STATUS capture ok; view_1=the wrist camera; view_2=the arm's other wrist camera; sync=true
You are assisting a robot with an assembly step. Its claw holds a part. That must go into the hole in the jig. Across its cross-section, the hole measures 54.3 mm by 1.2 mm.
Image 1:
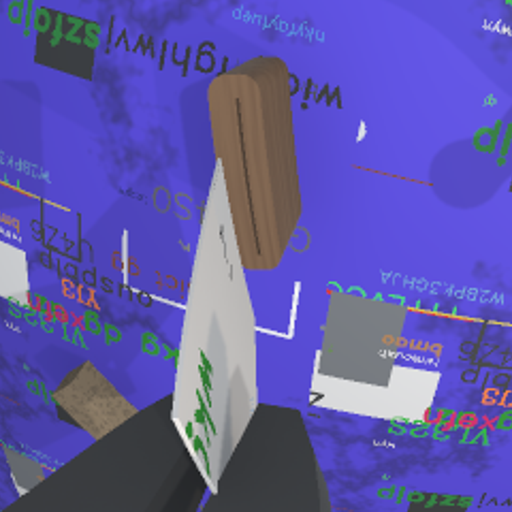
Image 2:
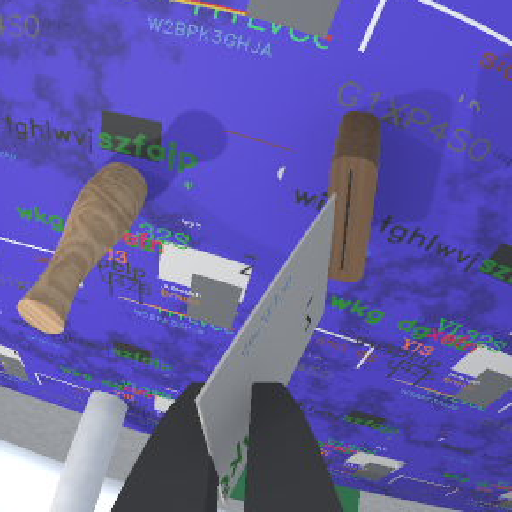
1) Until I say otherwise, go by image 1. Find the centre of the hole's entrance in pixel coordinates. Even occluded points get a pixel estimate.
[247, 180]
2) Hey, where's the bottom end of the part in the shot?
[236, 245]
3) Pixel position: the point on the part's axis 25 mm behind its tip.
[231, 300]
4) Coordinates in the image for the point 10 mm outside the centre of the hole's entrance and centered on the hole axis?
[238, 191]
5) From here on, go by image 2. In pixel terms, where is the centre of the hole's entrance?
[346, 224]
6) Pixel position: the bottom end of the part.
[328, 258]
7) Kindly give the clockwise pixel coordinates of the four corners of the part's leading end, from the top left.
[333, 196], [336, 196], [324, 310], [322, 309]
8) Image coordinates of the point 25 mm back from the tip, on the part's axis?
[303, 302]
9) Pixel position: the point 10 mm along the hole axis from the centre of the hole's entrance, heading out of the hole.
[343, 240]
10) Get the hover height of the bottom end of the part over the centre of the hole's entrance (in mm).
30.2
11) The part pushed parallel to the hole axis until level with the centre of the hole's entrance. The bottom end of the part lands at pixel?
[337, 207]
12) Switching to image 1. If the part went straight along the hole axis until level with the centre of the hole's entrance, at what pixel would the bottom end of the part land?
[262, 204]
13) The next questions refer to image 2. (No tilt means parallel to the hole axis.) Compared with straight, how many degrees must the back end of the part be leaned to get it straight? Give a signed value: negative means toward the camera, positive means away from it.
+6°
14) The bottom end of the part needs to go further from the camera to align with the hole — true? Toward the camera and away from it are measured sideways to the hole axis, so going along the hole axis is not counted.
Yes
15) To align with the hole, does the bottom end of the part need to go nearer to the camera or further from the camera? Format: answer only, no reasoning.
Further
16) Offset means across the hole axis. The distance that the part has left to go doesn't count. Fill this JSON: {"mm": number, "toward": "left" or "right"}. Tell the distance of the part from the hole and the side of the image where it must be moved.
{"mm": 4.5, "toward": "right"}
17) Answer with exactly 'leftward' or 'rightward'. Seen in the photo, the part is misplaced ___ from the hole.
leftward
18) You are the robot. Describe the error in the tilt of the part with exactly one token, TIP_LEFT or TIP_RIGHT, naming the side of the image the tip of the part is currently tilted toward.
TIP_RIGHT
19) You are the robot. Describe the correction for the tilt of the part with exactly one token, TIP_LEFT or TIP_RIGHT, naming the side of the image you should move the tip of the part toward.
TIP_LEFT
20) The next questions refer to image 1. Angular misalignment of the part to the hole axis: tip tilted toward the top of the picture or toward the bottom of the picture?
Up
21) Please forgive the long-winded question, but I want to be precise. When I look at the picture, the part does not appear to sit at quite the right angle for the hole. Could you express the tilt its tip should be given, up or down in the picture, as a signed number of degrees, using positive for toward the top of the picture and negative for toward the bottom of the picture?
-6°
